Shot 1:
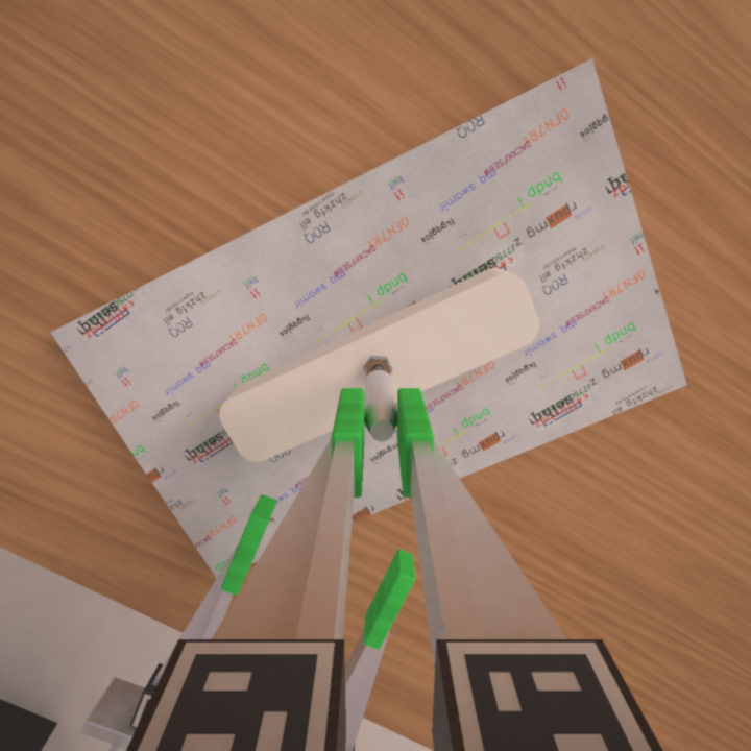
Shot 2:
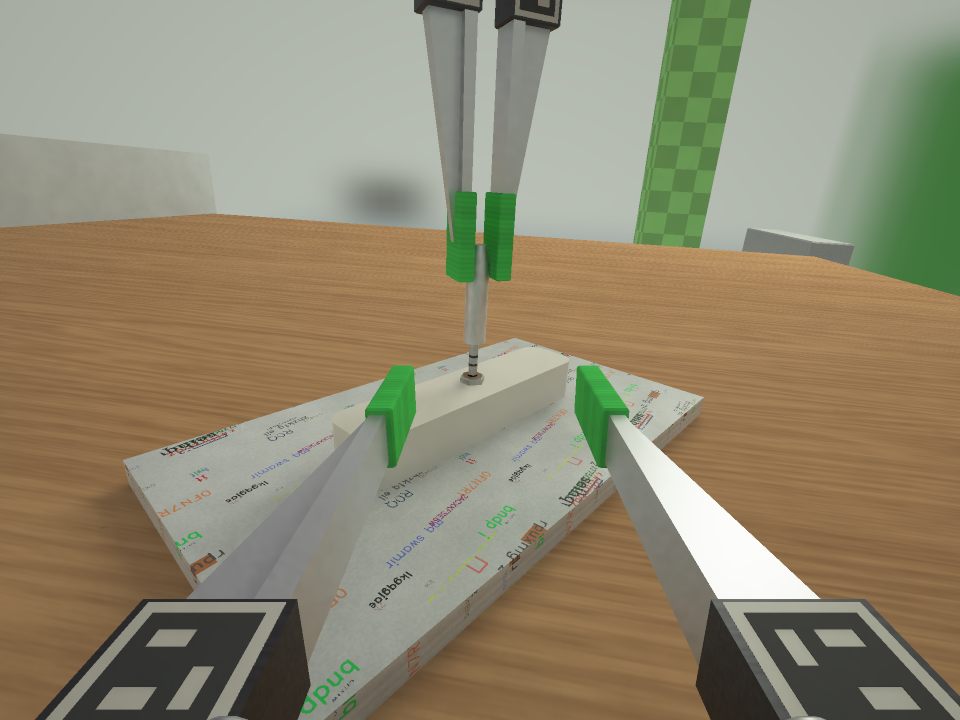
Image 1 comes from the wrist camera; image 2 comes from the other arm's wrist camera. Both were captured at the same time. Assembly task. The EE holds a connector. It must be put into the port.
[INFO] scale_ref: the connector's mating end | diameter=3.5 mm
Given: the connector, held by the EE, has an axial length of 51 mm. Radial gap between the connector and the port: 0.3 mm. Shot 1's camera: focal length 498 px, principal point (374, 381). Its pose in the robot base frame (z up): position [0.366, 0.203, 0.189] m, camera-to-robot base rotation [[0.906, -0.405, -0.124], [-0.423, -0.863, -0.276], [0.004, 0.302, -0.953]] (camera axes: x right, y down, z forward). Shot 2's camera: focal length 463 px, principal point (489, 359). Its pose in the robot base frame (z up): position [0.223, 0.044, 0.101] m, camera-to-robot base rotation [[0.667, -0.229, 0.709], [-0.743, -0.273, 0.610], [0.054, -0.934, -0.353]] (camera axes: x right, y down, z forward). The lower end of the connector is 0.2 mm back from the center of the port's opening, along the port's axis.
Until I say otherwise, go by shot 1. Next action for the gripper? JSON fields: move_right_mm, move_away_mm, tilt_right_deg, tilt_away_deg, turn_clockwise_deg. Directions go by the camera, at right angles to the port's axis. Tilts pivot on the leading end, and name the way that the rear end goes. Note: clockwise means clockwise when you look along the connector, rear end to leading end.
{"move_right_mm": 0.0, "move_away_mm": 0.0, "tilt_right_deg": 0, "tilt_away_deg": 0, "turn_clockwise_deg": 0}
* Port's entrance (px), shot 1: (377, 370)
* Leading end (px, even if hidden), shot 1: (378, 370)
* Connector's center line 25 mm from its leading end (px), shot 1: (379, 395)
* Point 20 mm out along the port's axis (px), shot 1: (378, 389)
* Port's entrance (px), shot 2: (472, 375)
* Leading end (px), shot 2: (472, 374)
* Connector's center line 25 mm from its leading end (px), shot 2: (475, 314)
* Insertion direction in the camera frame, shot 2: [-0.05, 0.93, 0.35]
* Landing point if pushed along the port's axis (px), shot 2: (472, 375)
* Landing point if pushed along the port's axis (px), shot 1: (378, 370)
